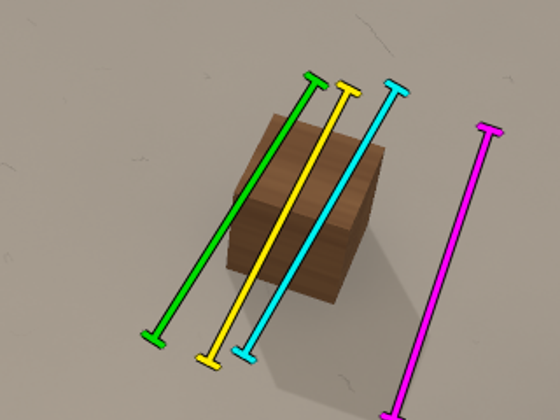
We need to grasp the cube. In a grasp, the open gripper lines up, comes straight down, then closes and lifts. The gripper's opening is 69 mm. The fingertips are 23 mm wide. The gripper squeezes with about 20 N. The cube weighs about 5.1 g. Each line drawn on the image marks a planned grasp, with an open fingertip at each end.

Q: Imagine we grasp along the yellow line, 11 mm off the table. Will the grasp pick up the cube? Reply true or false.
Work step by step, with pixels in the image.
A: Open fingertips: (208, 362) and (348, 89)
Way in: clear.
The fingers overlap it by 9 mm from their tips.
Width at the pads: 20 mm
Once gripped, the pads press on it head-on.
Weight: about 5.1 g
Center of mass: (304, 209), 3 mm horizontally from the middle of where it's gripped
The pads can hold that.
Answer: true
